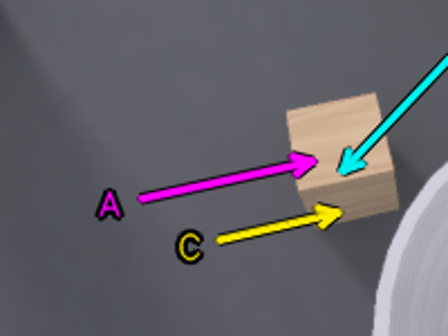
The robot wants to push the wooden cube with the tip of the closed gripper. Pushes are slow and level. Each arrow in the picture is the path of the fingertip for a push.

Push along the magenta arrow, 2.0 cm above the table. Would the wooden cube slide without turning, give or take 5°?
Yes
